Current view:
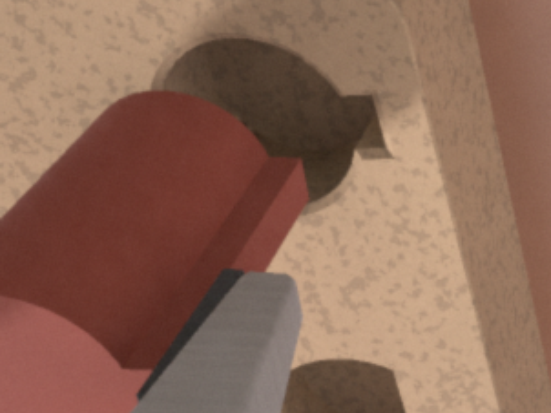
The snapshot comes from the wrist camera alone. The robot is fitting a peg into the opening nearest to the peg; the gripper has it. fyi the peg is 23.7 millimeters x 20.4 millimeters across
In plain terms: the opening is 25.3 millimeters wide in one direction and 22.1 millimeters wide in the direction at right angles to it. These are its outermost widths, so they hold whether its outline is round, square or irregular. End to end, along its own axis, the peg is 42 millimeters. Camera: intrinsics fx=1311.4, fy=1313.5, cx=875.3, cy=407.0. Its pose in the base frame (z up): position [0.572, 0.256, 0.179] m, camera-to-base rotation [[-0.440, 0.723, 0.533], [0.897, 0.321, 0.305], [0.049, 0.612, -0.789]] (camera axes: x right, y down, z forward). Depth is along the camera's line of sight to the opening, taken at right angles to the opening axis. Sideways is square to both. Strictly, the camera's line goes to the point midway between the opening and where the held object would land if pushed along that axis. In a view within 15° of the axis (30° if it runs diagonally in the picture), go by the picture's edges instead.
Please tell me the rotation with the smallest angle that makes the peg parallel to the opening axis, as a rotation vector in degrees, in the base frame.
[0, 0, 0]
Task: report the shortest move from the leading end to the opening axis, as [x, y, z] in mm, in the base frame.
[-4.6, 5.0, 0.0]
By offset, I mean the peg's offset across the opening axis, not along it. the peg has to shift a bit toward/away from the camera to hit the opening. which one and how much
toward, 6.0 mm
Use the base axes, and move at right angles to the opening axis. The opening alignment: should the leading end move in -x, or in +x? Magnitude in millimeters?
4.6 mm -x
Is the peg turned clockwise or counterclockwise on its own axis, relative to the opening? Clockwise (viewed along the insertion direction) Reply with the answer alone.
Clockwise
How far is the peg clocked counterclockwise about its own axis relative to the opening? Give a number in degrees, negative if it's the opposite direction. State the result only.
-6
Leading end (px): (185, 172)
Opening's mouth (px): (256, 129)
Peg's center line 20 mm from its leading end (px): (114, 262)
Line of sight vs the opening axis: 33°
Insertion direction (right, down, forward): [-0.05, -0.61, 0.79]
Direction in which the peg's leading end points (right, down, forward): [-0.05, -0.61, 0.79]
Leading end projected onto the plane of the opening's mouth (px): (206, 145)
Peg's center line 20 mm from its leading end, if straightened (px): (115, 263)
